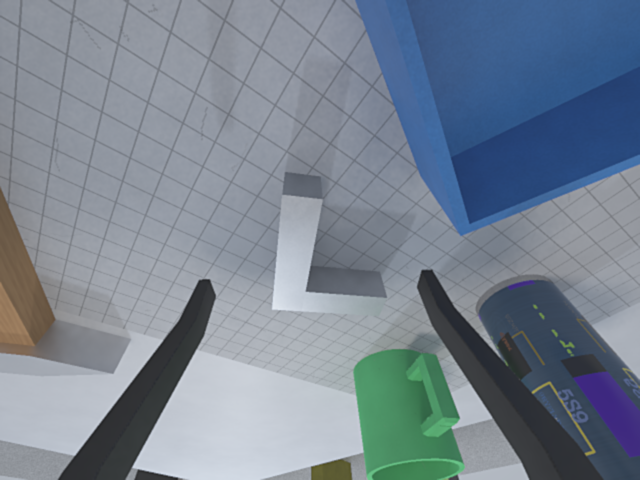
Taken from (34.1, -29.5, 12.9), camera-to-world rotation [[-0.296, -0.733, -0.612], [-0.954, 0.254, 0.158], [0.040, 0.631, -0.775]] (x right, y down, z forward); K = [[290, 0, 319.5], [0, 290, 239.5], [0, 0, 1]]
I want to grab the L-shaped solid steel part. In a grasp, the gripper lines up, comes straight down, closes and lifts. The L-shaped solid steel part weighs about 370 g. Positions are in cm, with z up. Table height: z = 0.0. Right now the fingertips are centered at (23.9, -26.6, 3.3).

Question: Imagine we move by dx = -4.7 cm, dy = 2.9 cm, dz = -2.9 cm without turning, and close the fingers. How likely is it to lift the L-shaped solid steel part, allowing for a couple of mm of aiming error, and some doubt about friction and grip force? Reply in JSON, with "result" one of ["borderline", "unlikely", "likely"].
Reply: {"result": "unlikely"}

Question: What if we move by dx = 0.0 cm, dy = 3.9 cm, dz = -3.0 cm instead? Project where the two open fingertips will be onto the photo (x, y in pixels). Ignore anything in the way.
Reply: (165, 264) and (336, 257)

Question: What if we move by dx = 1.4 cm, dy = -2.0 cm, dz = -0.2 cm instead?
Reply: (238, 253) and (459, 244)

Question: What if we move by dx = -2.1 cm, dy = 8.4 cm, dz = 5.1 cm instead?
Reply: (36, 452) and (266, 439)

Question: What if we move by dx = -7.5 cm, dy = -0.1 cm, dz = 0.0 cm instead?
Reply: (275, 361) and (430, 354)
